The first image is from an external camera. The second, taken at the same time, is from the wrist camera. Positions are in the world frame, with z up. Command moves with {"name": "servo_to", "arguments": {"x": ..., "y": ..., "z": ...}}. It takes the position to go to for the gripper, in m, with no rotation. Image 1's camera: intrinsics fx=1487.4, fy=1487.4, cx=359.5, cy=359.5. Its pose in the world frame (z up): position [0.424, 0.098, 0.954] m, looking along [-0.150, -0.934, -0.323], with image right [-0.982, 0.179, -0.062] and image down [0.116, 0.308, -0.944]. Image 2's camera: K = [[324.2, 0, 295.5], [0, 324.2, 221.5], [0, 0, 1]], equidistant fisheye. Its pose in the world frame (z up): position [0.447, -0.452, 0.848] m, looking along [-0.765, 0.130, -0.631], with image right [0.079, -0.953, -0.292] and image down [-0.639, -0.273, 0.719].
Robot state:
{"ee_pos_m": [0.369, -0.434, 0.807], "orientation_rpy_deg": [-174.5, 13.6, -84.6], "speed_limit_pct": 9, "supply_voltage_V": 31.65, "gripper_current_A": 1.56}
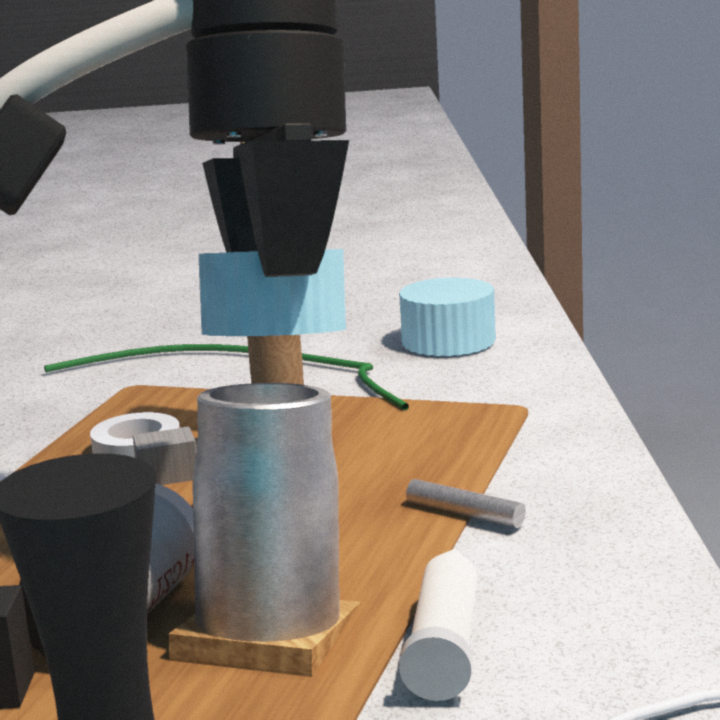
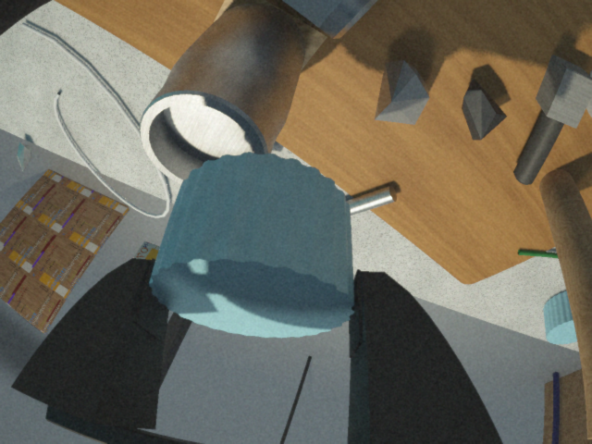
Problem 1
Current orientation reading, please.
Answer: [-174.5, 13.6, -84.6]
